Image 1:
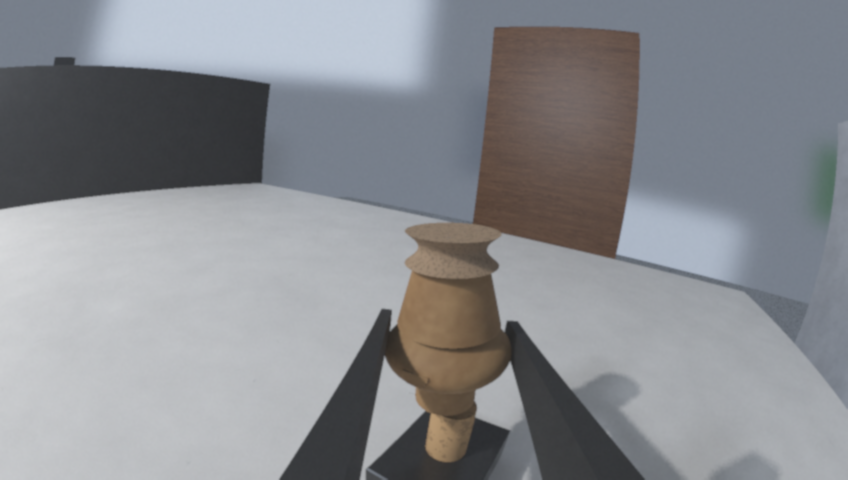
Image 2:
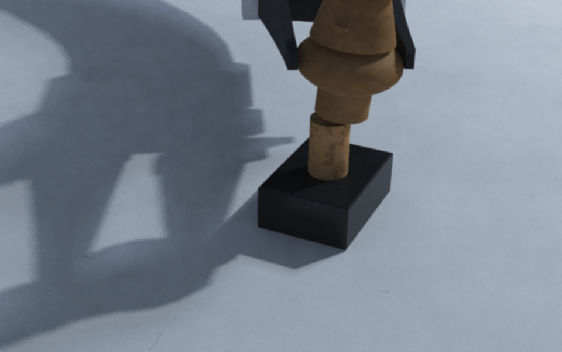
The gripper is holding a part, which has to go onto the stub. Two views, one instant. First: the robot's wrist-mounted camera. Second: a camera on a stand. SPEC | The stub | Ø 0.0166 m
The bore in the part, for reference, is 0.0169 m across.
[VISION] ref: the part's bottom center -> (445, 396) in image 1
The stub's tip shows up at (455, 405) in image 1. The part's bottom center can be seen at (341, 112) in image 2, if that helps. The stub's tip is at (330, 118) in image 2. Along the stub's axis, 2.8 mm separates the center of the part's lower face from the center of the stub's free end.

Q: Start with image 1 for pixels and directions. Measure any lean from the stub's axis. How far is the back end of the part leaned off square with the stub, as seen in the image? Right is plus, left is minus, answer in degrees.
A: -5°
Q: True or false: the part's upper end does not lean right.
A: true
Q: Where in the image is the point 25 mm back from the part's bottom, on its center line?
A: (448, 339)
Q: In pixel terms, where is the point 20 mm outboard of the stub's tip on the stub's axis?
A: (464, 361)
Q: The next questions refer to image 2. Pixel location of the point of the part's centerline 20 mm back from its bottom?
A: (348, 66)
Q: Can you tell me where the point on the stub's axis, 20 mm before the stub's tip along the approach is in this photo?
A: (332, 71)
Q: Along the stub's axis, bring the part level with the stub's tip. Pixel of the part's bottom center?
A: (340, 119)
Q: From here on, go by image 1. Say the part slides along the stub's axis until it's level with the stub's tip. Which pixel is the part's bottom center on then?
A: (444, 402)
